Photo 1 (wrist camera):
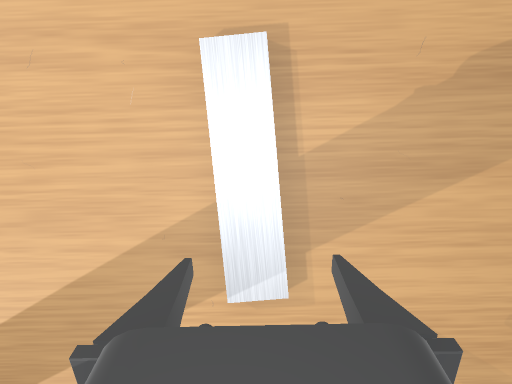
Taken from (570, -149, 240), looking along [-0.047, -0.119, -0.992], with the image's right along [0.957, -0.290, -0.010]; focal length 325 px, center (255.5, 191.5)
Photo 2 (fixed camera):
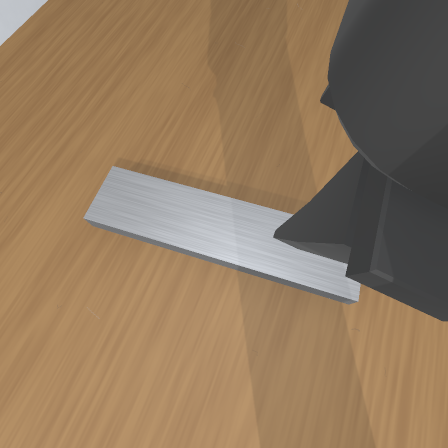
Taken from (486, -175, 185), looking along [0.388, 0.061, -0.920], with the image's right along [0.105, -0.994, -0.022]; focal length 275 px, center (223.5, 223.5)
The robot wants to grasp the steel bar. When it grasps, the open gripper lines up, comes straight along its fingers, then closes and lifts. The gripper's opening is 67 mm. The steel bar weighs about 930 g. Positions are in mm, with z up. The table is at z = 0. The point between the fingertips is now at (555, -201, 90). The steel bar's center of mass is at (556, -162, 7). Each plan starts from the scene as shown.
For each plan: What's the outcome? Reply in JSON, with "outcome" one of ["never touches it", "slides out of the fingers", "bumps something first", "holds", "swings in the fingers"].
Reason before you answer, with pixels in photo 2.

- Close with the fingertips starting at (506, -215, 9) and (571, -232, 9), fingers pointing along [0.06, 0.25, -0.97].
Open fingertips: (299, 312) and (323, 217)
Their height above the table: 9 mm
Way in: clear.
The fingers overlap it by 7 mm from their tips.
Width at the pads: 44 mm
Once gripped, the pads press on it head-on.
Weight: about 930 g
Center of mass: (221, 229)
That's more twist than the pads can resist.
Answer: {"outcome": "swings in the fingers"}

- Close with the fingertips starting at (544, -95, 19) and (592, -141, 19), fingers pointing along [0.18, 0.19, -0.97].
Open fingertips: (116, 230) and (197, 173)
Their height above the table: 19 mm
Way in: clear.
Between the pads: nothing. They close 4 mm short of it.
Answer: {"outcome": "never touches it"}

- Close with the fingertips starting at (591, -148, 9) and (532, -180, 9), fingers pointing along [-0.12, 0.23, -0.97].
Open fingertips: (207, 184) and (245, 265)
Their height above the table: 9 mm
Way in: a finger hits the steel bar at (255, 263).
Answer: {"outcome": "bumps something first"}

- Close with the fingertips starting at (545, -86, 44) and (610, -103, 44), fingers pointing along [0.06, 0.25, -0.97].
Open fingertips: (86, 211) and (139, 125)
Their height above the table: 44 mm
Way in: clear.
Between the pads: nothing. They close 29 mm short of it.
Answer: {"outcome": "never touches it"}

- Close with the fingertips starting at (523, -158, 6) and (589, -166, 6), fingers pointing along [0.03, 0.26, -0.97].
Open fingertips: (209, 276) and (232, 189)
Their height above the table: 6 mm
Way in: clear.
The fingers overlap it by 10 mm from their tips.
Width at the pads: 45 mm
Once gripped, the pads press on it about 5° from head-on.
Weight: about 930 g
Center of mass: (221, 229)
The pads can hold that.
Answer: {"outcome": "holds"}
